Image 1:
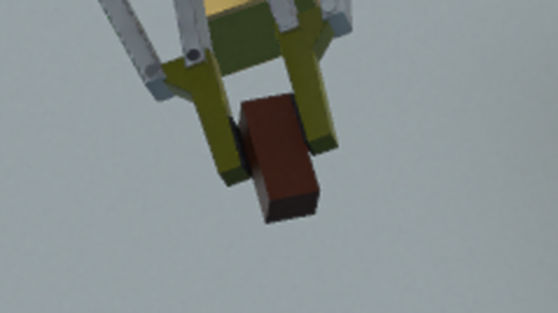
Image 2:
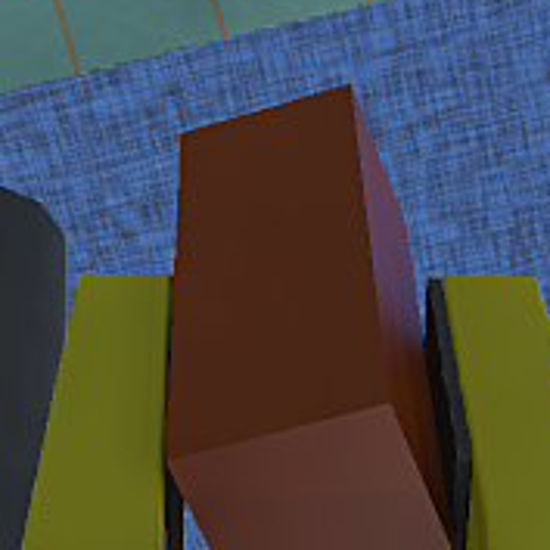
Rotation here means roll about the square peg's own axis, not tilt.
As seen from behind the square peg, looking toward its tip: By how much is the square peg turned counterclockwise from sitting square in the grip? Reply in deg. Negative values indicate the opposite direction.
20
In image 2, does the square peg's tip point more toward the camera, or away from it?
away
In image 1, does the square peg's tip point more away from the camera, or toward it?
toward
